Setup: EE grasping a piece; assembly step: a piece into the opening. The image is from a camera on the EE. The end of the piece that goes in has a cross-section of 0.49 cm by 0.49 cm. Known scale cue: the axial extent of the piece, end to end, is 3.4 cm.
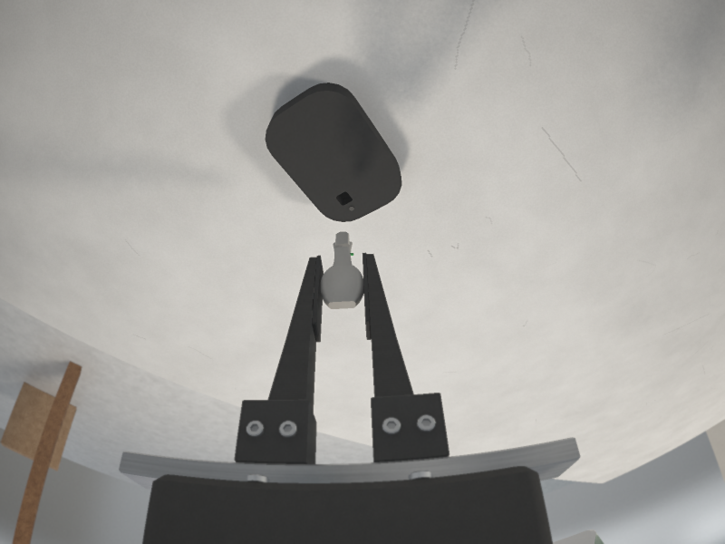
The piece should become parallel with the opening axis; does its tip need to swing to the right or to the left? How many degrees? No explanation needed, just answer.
0°

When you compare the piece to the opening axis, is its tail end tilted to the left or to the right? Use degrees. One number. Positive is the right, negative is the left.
0

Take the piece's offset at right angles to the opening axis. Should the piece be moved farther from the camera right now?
No

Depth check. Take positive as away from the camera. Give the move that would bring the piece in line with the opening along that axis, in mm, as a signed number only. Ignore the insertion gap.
-4.8

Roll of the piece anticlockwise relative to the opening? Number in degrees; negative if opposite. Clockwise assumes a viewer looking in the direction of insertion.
-29

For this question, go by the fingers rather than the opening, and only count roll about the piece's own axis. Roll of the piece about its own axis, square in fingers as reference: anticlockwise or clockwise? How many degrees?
0°

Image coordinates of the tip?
[342, 234]

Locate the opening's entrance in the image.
[344, 198]

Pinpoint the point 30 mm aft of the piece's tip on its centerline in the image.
[342, 294]

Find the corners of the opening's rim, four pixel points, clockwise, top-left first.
[334, 197], [346, 190], [353, 200], [342, 206]

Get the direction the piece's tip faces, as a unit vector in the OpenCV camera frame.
[-0.03, -0.70, 0.72]

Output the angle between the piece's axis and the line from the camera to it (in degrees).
39°

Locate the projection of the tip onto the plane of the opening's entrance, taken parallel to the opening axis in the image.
[343, 208]

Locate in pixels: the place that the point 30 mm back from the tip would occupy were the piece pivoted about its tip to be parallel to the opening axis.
[342, 294]
